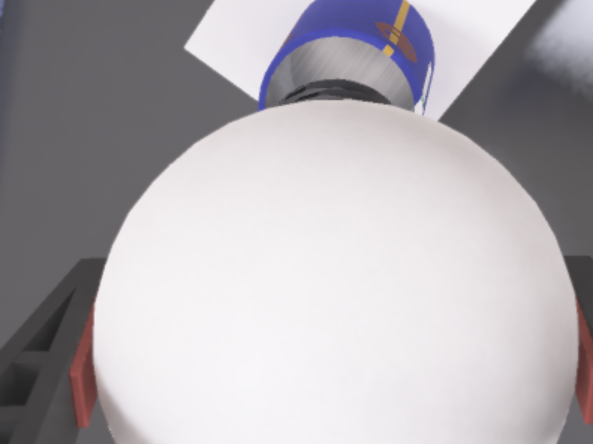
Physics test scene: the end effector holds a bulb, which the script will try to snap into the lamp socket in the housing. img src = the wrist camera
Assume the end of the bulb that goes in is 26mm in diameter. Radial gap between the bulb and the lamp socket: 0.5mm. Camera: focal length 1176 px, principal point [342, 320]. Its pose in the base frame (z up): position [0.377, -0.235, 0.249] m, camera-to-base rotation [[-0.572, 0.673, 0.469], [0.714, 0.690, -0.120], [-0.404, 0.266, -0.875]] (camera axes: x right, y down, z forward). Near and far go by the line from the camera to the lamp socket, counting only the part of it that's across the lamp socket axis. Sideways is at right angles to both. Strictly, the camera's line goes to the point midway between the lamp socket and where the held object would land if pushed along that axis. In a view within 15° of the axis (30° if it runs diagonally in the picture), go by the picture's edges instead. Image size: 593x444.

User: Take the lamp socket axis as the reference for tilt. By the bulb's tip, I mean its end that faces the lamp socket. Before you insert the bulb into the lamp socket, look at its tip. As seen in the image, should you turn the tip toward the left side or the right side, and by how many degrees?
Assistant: The right side, 8.2 degrees

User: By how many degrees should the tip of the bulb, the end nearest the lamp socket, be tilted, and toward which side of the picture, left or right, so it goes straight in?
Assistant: 8.2° to the right

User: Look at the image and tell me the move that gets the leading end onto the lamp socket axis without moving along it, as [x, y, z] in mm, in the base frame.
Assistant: [1.3, -1.4, 0.5]

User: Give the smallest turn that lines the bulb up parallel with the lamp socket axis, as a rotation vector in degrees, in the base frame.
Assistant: [8, 3, -1]

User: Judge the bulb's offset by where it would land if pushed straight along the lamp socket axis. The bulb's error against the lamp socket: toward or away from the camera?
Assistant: Toward

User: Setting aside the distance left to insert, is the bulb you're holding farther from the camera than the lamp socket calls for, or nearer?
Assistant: Nearer

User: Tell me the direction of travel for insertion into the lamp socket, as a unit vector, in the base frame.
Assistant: [0.00, -0.34, -0.94]

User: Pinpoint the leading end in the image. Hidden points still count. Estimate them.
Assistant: [335, 150]

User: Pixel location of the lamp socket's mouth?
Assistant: [339, 111]

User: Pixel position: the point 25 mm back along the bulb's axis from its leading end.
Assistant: [335, 216]

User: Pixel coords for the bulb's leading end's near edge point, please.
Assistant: [360, 86]

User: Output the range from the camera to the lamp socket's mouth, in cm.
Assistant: 21.3 cm

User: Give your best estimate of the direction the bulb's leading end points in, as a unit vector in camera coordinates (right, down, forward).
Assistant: [-0.01, -0.51, 0.86]

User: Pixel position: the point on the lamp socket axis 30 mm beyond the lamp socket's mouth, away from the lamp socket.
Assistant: [313, 175]

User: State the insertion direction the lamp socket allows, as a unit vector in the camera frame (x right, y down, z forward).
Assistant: [0.14, -0.49, 0.86]

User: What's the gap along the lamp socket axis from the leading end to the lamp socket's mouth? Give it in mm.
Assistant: 19.5 mm

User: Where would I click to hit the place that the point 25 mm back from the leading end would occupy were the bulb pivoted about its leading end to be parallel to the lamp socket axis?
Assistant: [310, 212]

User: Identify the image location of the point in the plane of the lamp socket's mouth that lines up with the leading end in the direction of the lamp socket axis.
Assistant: [350, 111]
